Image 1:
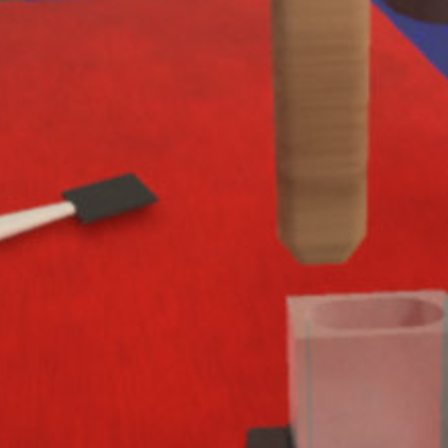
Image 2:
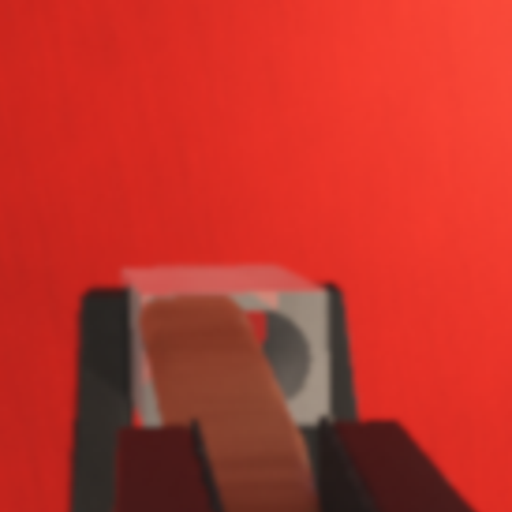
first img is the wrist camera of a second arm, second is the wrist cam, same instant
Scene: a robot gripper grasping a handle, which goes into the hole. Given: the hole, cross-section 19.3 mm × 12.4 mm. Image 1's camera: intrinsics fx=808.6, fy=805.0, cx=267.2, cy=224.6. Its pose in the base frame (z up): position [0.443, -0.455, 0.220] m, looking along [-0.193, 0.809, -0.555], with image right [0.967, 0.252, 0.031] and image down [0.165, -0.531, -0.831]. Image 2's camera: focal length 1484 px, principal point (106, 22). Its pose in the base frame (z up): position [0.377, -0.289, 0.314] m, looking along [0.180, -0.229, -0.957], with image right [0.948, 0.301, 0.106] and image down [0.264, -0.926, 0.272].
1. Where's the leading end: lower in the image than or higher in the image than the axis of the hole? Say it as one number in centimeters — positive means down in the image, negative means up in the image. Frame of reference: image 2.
-0.7
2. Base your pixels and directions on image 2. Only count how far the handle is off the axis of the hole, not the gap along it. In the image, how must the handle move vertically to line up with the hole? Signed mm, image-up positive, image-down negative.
-7 mm
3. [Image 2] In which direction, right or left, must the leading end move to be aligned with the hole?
Right
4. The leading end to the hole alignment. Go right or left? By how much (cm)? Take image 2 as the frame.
Right, 0.7 cm
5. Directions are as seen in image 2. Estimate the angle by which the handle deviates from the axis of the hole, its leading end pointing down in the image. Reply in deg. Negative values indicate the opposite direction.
-11
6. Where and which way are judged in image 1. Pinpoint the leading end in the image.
(321, 258)
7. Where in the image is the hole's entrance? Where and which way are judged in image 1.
(374, 312)
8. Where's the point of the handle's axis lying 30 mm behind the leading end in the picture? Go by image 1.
(320, 54)
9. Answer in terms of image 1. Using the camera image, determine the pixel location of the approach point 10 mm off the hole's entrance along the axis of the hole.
(374, 243)
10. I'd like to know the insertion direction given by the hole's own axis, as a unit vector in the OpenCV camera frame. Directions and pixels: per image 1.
[0.03, 0.97, 0.23]
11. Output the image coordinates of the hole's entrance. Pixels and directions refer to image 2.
(236, 359)
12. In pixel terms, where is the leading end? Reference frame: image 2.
(188, 309)
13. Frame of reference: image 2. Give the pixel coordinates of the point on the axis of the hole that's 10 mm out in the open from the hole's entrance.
(247, 371)
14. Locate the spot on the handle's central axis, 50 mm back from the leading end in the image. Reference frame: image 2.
(245, 479)
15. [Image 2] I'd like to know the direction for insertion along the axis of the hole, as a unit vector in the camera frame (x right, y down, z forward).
[-0.06, 0.08, 1.00]
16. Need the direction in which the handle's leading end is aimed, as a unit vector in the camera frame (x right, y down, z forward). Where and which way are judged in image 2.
[-0.05, -0.11, 0.99]
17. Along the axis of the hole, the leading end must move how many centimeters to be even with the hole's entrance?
0.6 cm
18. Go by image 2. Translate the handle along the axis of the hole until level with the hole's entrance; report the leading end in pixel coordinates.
(182, 304)
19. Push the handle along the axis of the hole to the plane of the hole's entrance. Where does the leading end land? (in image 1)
(322, 298)
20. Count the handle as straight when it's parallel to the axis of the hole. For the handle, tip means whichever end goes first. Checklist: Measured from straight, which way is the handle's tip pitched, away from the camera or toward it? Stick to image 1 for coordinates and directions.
The tip is pitched 11° away from the camera.
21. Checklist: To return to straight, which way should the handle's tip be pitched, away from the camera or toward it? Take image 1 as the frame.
The tip should be pitched 11° toward the camera.
